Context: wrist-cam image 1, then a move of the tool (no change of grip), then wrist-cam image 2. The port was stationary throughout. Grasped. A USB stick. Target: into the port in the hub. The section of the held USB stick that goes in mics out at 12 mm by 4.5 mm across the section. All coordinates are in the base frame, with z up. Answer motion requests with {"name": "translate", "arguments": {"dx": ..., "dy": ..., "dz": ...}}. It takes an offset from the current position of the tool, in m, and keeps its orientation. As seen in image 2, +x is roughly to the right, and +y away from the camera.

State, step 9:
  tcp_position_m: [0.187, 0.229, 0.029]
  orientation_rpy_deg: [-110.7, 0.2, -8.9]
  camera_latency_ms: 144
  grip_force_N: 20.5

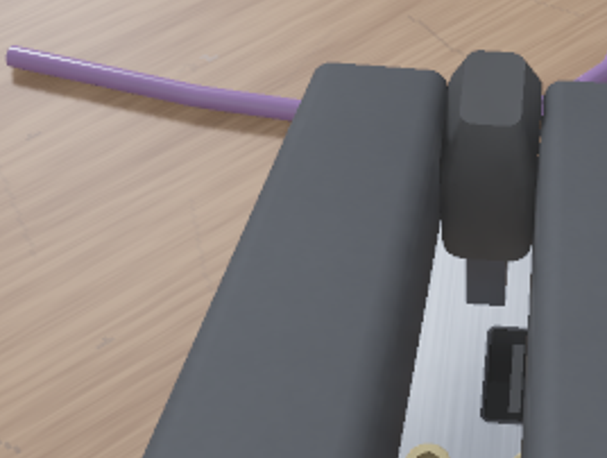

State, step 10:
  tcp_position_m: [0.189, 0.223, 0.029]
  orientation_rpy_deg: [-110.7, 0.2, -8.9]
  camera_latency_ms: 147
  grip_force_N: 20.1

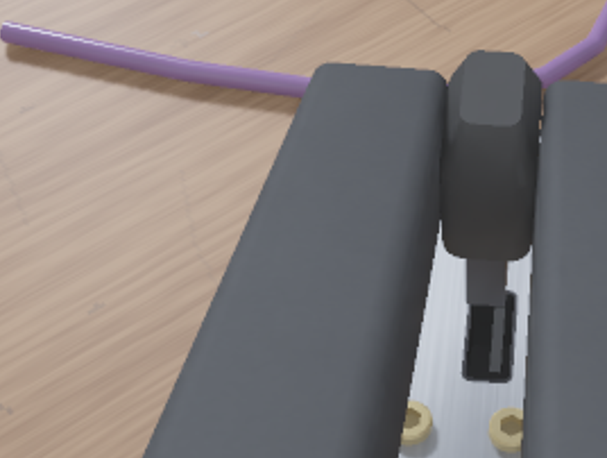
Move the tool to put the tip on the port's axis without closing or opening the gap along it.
{"name": "translate", "arguments": {"dx": 0.000, "dy": -0.002, "dz": 0.000}}

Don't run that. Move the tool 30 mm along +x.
{"name": "translate", "arguments": {"dx": 0.030, "dy": 0.000, "dz": 0.000}}
